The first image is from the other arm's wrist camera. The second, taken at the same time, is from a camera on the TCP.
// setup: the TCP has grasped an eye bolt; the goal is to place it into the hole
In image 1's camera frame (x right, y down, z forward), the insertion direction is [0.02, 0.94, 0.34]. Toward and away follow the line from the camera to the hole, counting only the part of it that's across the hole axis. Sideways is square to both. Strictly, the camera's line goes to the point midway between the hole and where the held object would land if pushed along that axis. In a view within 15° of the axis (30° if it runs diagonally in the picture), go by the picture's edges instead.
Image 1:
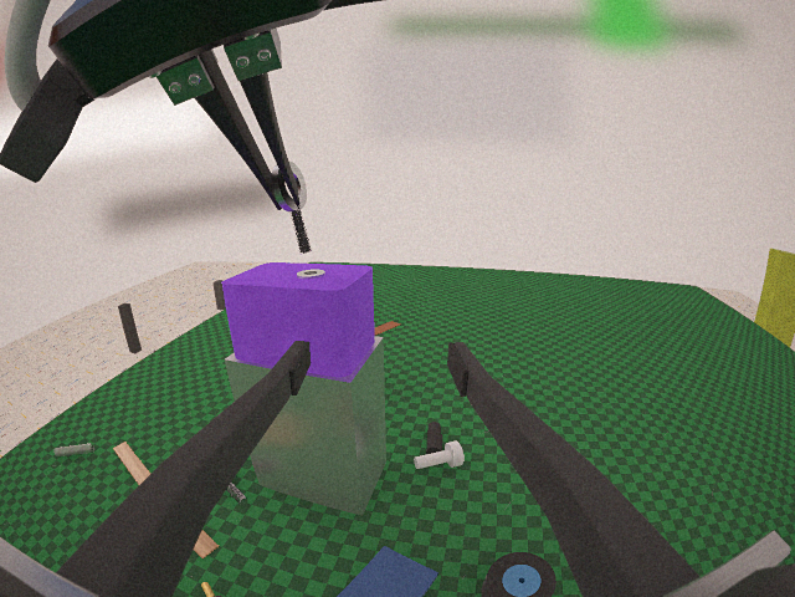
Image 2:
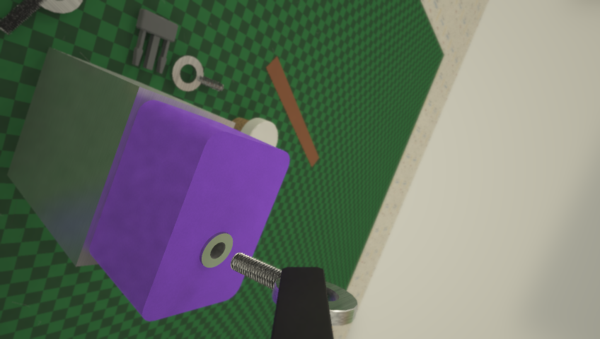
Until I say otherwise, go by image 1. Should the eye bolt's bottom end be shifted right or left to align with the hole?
Right

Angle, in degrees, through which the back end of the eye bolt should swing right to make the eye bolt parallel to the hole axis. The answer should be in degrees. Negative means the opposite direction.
10

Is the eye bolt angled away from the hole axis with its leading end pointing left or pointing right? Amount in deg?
Right, 10°

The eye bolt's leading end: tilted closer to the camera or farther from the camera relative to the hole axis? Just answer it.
Closer

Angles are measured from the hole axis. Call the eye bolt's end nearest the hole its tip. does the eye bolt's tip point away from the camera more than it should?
no

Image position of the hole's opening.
[310, 272]

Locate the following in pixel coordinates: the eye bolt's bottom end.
[305, 252]

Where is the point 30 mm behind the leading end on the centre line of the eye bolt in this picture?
[293, 202]

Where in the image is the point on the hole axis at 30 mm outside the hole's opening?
[307, 222]

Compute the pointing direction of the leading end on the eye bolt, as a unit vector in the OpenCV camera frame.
[0.21, 0.93, 0.30]

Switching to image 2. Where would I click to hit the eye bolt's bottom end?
[236, 261]

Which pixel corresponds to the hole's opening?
[217, 250]

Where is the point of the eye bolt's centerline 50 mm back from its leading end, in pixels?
[339, 309]

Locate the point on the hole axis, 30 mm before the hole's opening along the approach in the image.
[264, 287]

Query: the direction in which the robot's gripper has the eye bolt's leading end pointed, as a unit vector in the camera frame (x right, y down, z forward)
[-0.81, -0.17, 0.56]

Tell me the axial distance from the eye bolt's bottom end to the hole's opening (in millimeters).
12 mm

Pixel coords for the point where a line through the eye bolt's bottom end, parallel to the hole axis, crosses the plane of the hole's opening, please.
[218, 246]

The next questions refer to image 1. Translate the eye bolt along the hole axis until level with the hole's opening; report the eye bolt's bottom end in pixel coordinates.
[307, 272]
